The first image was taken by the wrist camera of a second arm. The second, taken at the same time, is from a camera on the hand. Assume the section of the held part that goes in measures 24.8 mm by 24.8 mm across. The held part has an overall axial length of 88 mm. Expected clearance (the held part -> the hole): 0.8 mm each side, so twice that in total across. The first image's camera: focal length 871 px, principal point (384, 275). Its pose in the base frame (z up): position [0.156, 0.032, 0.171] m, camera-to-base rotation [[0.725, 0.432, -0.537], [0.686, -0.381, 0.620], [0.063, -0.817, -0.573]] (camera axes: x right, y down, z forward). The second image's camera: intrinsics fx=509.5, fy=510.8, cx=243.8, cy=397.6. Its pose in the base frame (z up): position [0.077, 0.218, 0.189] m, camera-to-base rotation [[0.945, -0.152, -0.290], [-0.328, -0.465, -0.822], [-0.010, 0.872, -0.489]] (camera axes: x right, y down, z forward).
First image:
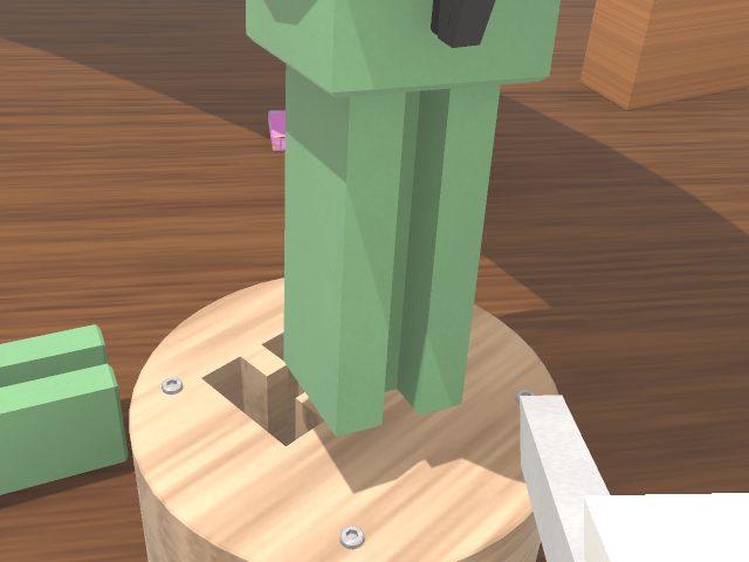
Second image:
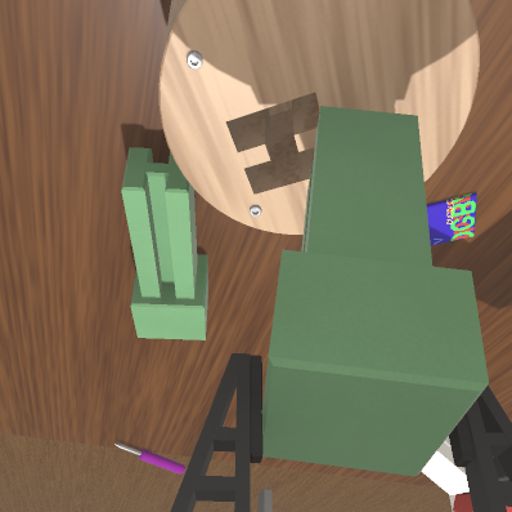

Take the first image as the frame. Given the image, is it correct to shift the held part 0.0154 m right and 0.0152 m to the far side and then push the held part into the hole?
Not yet. That move goes the wrong way. Swing the held part's tail end 8° to the near side, pivoting on its tip. Roll it 21° counterclockwise, as seen from its tail end. Move the held part 0.0154 m left and 0.0152 m to the far side. Then guide it straight in.
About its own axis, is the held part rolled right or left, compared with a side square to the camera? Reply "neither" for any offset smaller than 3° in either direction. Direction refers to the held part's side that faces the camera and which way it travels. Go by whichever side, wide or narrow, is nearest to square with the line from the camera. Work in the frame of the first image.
right
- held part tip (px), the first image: (369, 386)
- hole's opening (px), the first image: (291, 380)
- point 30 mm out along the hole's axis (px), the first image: (292, 261)
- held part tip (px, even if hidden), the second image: (358, 154)
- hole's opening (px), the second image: (282, 148)
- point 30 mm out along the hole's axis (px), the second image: (284, 217)
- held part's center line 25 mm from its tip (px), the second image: (357, 211)
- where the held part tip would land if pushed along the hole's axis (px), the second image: (353, 125)
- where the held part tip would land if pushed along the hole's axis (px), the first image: (366, 435)
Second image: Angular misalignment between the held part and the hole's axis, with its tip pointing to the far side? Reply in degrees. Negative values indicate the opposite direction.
5
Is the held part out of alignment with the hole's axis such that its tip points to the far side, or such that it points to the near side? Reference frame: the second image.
far side
